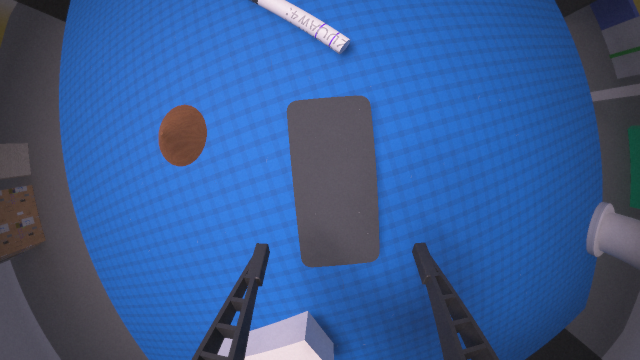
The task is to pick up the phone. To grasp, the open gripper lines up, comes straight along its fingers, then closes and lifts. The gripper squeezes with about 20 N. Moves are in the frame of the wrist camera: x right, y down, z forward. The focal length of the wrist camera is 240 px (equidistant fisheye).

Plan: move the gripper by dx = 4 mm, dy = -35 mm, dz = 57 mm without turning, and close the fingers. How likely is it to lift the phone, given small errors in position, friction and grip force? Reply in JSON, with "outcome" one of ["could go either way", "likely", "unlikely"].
{"outcome": "could go either way"}
